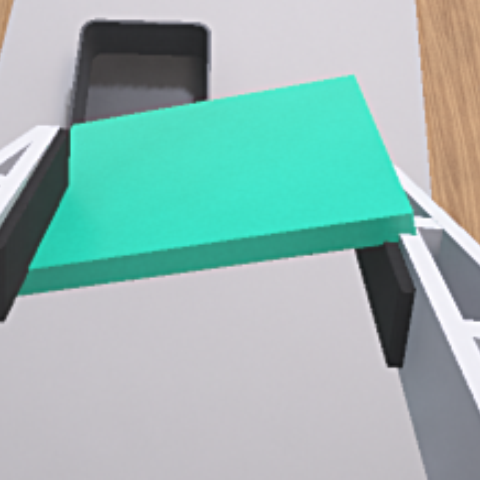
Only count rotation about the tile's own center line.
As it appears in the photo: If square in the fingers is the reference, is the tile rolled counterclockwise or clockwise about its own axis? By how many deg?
Counterclockwise, 17°
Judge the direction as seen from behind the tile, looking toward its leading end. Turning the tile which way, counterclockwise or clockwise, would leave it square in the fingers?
Clockwise
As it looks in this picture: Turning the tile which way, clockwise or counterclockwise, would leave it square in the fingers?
Clockwise
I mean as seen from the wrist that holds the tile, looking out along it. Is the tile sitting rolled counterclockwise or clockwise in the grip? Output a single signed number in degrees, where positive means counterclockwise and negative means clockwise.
17
